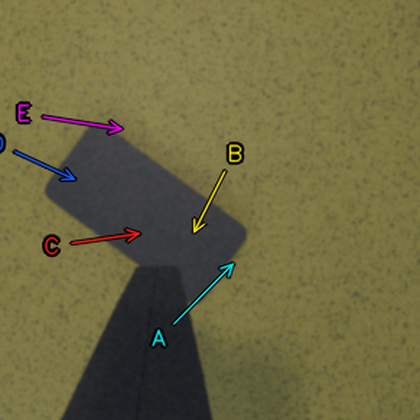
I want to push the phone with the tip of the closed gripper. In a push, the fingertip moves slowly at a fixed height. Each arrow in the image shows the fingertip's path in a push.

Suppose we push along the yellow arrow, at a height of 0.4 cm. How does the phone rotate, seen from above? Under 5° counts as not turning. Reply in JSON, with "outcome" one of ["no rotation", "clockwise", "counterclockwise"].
{"outcome": "clockwise"}
